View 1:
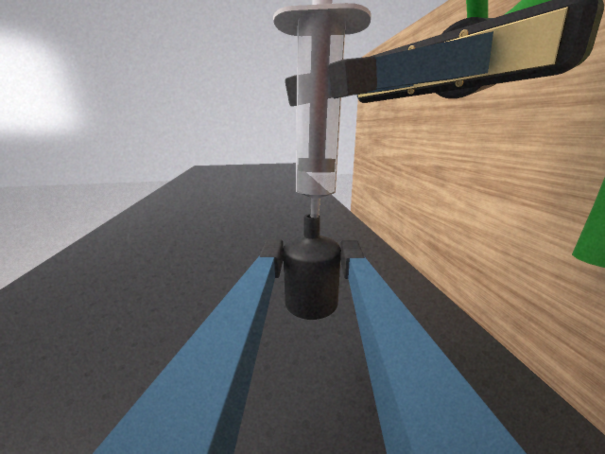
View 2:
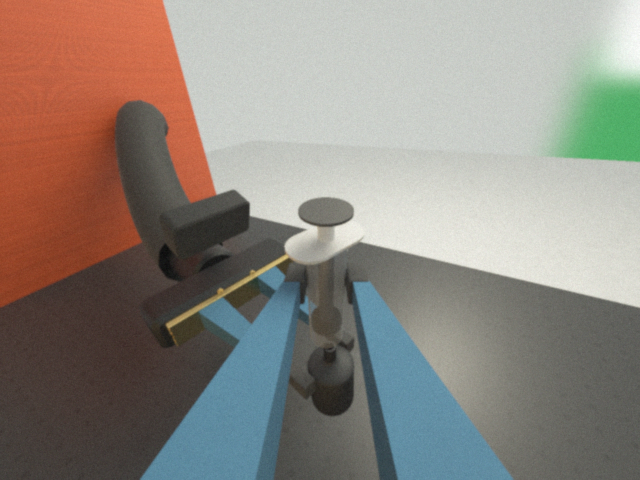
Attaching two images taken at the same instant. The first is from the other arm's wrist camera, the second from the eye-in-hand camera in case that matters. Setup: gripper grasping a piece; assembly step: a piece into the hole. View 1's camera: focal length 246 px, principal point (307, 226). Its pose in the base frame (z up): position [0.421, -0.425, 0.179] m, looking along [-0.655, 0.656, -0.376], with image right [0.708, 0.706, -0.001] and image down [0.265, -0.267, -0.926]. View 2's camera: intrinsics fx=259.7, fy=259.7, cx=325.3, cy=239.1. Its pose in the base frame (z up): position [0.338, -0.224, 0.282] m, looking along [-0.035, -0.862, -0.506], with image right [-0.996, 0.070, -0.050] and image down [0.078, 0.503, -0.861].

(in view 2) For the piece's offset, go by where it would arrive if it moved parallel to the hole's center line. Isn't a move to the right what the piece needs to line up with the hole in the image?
Yes

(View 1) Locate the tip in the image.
(314, 216)

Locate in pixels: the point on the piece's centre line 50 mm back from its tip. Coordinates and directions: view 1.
(318, 113)

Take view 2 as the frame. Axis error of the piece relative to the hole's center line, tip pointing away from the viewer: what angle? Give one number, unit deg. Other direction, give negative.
4

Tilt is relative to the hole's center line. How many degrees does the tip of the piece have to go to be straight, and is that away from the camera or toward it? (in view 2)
4°, toward the camera

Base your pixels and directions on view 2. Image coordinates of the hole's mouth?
(329, 346)

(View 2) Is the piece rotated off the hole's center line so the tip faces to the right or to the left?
Left

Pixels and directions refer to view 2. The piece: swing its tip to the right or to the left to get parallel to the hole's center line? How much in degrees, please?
Right, 2°

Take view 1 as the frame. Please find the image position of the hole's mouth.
(312, 216)

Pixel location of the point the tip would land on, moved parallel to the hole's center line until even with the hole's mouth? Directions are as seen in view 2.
(326, 346)

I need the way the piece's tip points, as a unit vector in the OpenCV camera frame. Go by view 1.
[-0.03, 0.96, 0.29]

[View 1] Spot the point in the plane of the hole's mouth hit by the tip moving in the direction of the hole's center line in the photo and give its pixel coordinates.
(314, 217)

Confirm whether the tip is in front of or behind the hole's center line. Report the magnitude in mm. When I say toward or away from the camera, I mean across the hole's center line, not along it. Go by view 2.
0 mm

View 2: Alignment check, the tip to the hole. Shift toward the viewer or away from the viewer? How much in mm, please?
0 mm

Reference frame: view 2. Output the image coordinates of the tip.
(326, 345)

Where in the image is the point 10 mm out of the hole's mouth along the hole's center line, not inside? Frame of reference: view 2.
(329, 336)

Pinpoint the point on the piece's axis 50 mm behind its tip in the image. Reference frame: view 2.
(326, 292)

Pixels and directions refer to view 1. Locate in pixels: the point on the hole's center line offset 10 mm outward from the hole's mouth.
(312, 198)

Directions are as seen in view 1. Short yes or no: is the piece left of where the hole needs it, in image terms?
No

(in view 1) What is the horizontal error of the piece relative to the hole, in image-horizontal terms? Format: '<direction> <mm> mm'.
right 1 mm
